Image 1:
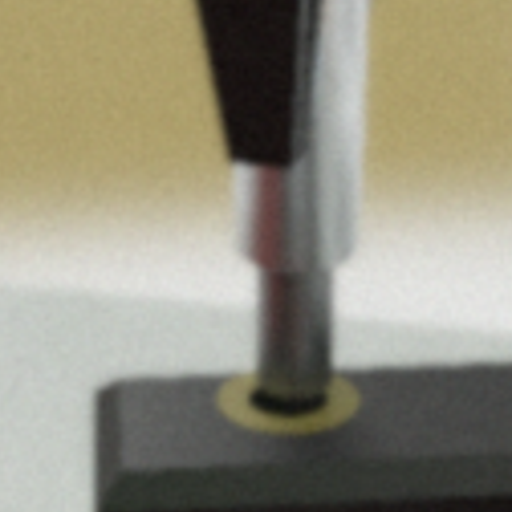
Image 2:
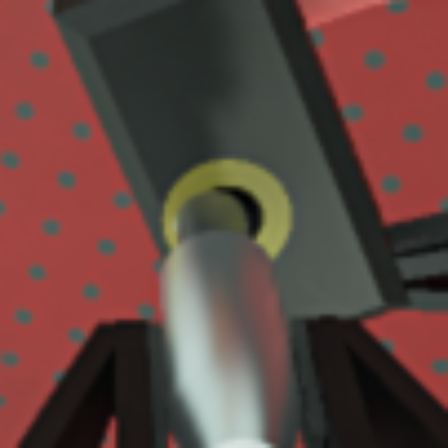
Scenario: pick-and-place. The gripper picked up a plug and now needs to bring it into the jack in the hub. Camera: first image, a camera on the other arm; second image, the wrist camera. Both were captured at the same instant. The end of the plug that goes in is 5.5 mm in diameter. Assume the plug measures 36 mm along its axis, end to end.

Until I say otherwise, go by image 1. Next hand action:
Move the plug 1.2 mm toward the viewer. Then slide it straight in.
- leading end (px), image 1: [294, 389]
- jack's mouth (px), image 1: [288, 398]
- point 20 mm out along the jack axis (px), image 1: [290, 126]
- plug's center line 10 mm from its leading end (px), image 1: [296, 259]
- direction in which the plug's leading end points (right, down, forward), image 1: [0.01, 0.88, 0.48]
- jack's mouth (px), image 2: [227, 218]
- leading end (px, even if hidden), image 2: [210, 218]
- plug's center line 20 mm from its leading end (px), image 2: [226, 345]
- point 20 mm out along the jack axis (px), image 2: [245, 345]
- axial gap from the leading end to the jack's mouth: 0.2 mm
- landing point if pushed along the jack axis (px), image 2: [210, 217]
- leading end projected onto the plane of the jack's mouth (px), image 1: [294, 390]
